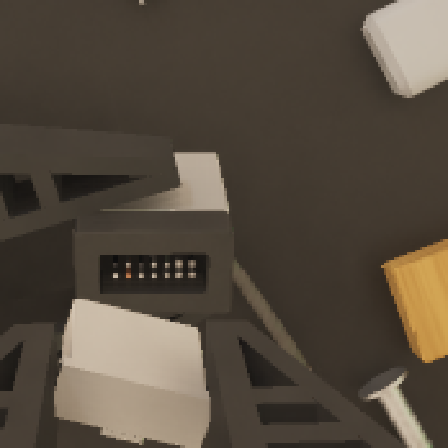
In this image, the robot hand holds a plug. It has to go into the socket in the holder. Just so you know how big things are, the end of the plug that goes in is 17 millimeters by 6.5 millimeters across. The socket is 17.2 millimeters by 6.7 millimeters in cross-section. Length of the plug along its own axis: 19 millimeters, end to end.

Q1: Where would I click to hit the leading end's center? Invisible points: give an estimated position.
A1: [131, 333]
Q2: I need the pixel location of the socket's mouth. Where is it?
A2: [153, 274]
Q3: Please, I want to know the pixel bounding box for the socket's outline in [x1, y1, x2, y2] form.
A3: [98, 253, 209, 293]
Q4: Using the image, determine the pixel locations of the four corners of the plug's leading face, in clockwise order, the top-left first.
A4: [74, 296], [199, 327], [185, 369], [62, 338]
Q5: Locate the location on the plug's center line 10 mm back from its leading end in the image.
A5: [131, 370]
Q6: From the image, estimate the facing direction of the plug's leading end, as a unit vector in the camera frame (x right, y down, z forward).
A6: [-0.03, -0.48, 0.88]
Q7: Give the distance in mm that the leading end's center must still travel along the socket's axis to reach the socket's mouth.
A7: 26.8 mm
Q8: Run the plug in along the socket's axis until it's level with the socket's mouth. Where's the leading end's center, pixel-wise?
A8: [131, 249]
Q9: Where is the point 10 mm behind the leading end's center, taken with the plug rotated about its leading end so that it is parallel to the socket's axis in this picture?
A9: [130, 372]
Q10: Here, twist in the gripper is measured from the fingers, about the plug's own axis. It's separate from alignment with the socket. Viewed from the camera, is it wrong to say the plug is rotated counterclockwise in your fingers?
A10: Yes
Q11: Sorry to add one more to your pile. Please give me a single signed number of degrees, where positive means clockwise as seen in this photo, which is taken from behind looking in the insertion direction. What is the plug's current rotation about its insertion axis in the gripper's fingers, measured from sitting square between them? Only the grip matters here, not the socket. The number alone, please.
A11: 16.8
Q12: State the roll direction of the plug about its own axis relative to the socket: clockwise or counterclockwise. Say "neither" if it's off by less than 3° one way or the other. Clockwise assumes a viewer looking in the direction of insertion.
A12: Clockwise
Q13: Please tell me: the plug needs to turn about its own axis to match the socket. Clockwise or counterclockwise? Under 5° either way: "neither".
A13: Counterclockwise
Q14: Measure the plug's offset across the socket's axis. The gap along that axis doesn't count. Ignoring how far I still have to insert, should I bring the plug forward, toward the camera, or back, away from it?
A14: I should bring it back.
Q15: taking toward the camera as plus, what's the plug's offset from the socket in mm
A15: +4.2 mm
